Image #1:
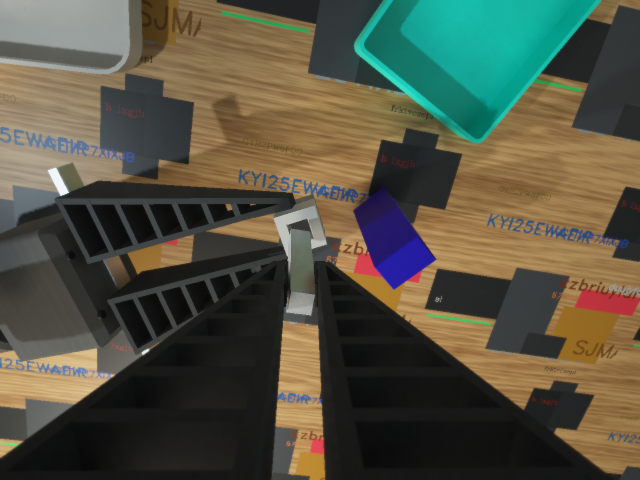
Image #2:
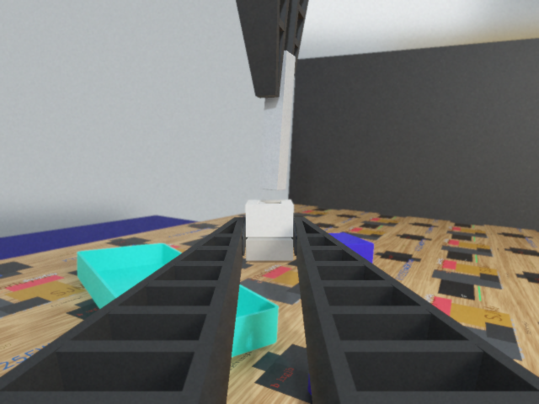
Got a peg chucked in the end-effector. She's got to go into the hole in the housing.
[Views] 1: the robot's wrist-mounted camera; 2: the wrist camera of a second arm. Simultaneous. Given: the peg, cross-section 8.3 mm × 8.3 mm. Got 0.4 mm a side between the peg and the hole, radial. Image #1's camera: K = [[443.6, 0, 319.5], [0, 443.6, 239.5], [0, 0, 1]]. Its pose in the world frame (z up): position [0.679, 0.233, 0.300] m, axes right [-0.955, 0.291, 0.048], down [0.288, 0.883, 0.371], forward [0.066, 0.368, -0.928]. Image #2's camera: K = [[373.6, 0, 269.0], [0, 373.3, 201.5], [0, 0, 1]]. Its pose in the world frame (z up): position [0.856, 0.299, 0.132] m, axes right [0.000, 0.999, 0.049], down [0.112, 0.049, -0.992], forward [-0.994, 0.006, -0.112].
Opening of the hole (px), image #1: (300, 231)
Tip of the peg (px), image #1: (299, 238)
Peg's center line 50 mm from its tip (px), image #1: (300, 296)
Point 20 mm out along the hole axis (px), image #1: (300, 246)
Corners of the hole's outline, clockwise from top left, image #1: (287, 225), (307, 218), (313, 237), (293, 243)
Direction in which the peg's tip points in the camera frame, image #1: [-0.06, -0.39, 0.92]
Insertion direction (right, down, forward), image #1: [-0.04, -0.33, 0.94]
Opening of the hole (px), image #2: (269, 202)
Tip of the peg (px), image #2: (272, 189)
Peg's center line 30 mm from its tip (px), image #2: (277, 116)
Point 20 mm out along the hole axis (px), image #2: (269, 154)
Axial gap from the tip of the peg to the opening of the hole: 5.5 mm
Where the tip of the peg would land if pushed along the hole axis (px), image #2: (272, 202)
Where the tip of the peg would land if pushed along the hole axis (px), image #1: (299, 234)
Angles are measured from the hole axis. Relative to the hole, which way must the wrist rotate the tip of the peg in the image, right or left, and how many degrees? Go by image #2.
Right, 4 degrees
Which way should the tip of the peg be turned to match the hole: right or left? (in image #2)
Right
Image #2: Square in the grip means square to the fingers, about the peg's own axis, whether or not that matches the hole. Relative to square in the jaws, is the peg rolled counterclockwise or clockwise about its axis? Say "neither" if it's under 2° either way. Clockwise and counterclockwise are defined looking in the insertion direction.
Clockwise
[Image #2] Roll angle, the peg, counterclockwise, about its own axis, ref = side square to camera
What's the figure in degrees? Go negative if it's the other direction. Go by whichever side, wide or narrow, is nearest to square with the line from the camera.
-27
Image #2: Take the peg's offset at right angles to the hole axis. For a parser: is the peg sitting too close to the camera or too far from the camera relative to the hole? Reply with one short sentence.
It is too close to the camera.
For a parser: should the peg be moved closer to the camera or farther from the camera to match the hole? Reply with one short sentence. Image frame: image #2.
It should be moved farther from the camera.
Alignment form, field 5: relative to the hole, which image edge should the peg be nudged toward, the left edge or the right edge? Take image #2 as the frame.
Left edge
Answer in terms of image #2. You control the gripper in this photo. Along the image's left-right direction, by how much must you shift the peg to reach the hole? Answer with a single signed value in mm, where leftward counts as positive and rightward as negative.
+1.3 mm
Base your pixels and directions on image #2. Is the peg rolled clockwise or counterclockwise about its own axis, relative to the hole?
Clockwise
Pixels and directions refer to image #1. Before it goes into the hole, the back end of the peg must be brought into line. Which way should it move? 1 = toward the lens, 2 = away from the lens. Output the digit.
1
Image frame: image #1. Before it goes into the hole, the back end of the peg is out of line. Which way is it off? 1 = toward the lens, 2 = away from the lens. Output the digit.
2
